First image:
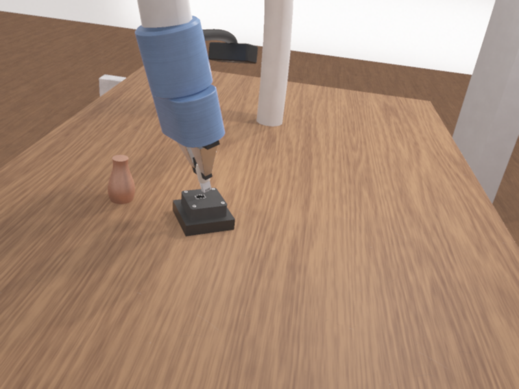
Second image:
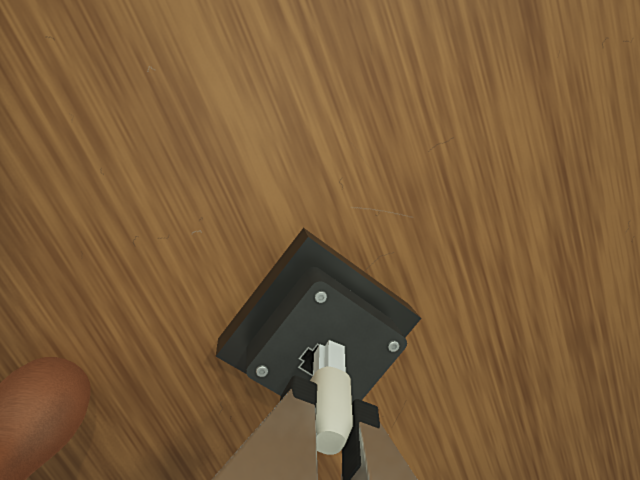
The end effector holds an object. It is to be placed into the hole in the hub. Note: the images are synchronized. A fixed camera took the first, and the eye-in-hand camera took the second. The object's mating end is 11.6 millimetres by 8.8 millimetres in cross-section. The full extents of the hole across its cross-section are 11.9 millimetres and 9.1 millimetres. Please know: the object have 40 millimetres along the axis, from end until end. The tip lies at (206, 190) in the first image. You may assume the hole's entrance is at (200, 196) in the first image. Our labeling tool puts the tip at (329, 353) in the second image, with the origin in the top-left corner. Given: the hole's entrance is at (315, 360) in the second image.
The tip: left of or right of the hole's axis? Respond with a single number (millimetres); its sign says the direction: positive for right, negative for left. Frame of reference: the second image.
6.3

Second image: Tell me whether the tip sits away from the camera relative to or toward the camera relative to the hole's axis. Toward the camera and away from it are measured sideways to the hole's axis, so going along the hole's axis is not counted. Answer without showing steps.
Toward

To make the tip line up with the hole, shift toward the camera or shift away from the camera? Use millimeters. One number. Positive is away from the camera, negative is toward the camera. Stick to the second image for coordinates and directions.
5.9

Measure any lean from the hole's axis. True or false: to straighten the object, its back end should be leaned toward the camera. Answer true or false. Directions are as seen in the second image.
true

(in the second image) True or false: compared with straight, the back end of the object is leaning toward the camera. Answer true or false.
false

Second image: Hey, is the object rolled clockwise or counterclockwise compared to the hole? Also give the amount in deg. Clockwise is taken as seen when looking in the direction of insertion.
Counterclockwise, 14°

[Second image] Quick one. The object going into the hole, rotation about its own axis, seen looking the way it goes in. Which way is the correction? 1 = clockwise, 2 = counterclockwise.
1
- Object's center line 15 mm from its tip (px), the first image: (204, 180)
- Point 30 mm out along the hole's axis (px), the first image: (201, 176)
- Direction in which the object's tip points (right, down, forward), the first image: [0.14, 0.84, 0.53]
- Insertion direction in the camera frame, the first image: [-0.11, 0.87, 0.48]
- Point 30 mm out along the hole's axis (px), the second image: (328, 406)
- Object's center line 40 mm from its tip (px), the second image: (329, 442)
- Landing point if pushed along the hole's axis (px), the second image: (326, 342)
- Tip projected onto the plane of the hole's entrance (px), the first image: (206, 195)
